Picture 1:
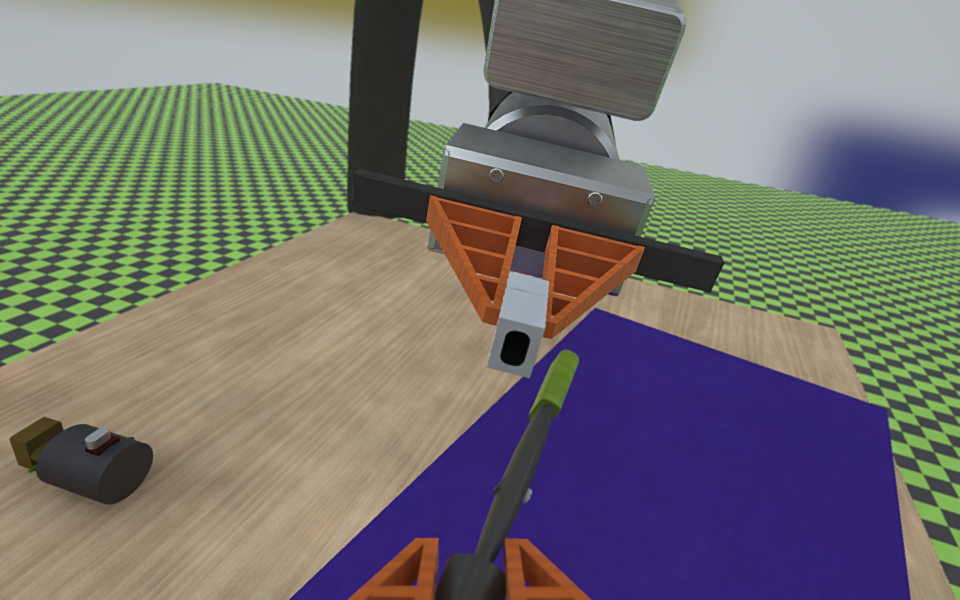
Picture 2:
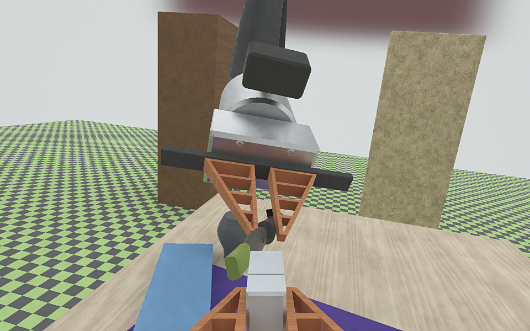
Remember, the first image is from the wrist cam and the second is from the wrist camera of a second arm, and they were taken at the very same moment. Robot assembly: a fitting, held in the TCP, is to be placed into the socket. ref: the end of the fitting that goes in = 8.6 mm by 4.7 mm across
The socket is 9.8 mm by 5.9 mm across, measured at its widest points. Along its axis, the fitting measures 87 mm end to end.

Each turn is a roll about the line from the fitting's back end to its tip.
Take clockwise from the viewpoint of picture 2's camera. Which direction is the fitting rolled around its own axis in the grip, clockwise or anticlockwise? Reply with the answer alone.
Anticlockwise
